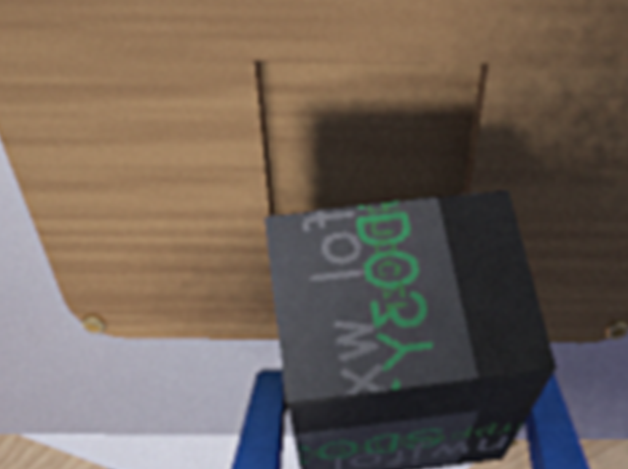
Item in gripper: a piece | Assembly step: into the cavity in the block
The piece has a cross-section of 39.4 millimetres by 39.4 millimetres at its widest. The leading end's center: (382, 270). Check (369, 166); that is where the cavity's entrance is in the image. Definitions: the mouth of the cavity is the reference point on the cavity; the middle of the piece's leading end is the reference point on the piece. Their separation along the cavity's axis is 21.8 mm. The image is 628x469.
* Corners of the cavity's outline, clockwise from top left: (253, 59), (489, 63), (461, 251), (272, 249)
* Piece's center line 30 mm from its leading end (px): (409, 420)
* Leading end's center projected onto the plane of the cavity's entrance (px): (380, 199)
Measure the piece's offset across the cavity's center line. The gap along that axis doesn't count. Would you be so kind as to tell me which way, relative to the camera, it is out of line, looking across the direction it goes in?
Away from the camera
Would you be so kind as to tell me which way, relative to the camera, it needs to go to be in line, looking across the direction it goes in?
Toward the camera
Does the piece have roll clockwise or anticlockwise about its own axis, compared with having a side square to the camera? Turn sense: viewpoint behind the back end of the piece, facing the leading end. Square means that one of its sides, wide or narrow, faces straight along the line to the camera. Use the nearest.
Clockwise
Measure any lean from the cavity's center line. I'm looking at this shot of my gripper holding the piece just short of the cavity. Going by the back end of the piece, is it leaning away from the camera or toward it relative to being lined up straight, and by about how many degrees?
Away from the camera, 16.9°
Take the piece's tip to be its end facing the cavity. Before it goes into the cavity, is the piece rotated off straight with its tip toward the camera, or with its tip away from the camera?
It's rotated with its tip toward the camera.
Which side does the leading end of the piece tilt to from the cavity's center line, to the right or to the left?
Left
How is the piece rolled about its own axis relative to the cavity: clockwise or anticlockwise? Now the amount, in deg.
Anticlockwise, 1.1°
